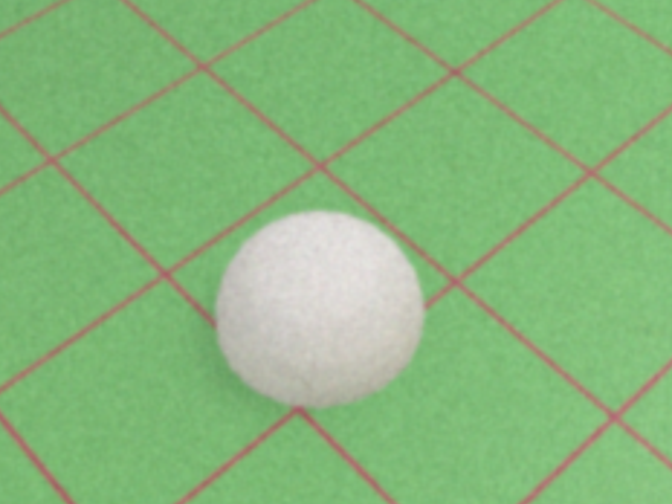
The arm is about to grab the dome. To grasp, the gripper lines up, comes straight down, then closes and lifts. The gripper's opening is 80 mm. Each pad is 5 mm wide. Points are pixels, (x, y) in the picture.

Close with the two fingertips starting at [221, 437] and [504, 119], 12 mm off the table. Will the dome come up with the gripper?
No.
